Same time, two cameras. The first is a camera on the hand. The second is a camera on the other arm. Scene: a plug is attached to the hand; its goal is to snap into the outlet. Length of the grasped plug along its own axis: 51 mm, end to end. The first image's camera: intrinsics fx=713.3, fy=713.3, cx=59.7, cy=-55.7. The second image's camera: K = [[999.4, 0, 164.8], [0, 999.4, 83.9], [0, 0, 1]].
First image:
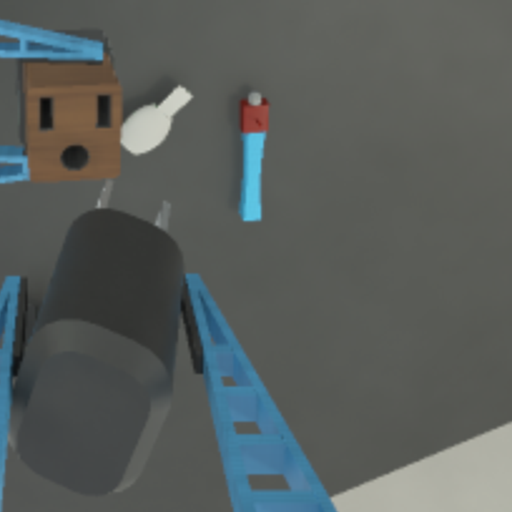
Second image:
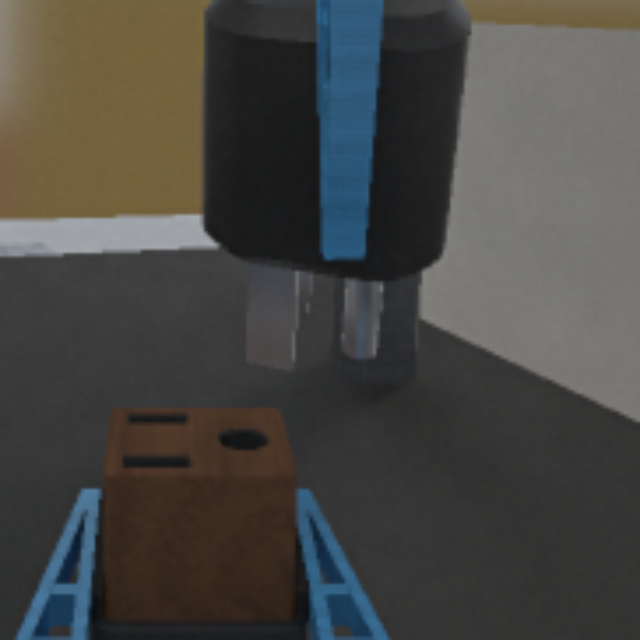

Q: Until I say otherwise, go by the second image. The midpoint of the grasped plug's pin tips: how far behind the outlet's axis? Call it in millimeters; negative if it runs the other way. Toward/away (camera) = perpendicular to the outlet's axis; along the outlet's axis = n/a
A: 11.8
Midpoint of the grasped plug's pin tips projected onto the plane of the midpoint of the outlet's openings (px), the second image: [314, 407]
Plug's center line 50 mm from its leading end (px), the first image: [82, 420]

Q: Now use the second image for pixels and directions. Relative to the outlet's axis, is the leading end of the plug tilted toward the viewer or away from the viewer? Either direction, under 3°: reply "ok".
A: Away

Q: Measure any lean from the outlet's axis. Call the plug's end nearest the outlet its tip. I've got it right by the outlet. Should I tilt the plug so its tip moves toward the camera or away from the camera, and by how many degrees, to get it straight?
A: Tip toward the camera, 18°
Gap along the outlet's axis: 8.9 mm
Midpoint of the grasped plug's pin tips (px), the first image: [127, 221]
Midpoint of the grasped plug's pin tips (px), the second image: [315, 343]
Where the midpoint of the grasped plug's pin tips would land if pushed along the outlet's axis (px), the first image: [119, 197]
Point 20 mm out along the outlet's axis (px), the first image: [87, 184]
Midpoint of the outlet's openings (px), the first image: [75, 133]

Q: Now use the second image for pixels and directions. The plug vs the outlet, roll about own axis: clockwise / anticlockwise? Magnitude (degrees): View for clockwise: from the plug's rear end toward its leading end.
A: Clockwise, 17°

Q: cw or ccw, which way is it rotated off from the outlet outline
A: cw
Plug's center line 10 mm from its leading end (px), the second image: [319, 282]

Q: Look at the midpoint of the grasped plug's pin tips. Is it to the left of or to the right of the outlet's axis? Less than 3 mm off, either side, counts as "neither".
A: Right

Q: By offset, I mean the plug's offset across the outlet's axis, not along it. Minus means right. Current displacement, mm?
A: -15.4 mm
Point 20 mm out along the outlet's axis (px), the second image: [197, 285]
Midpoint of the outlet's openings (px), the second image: [197, 438]
